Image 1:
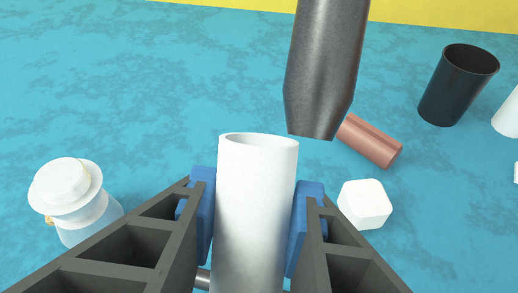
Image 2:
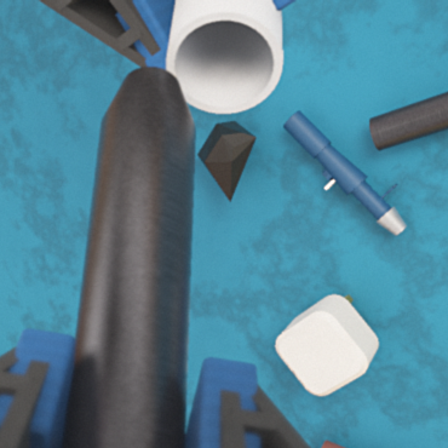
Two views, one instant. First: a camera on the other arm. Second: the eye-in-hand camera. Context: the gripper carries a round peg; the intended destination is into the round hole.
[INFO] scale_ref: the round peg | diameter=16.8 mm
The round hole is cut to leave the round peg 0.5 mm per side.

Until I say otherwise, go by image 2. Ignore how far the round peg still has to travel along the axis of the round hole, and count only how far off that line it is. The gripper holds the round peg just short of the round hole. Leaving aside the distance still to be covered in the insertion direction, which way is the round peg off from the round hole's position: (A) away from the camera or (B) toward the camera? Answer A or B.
A
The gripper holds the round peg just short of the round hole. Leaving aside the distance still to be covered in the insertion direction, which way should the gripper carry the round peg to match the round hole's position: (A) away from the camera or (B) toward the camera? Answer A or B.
B
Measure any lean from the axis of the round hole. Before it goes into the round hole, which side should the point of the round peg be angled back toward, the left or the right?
It should be angled back toward the right.
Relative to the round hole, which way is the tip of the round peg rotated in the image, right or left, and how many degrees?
Left, 3 degrees
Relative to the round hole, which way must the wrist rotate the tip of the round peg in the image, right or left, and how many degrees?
Right, 3 degrees
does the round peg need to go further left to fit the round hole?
no
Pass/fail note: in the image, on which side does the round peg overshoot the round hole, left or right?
Left
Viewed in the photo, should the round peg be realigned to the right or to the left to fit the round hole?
Right
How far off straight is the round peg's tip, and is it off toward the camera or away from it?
10°, toward the camera
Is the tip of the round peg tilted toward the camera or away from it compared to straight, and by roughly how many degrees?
Toward the camera, 10°
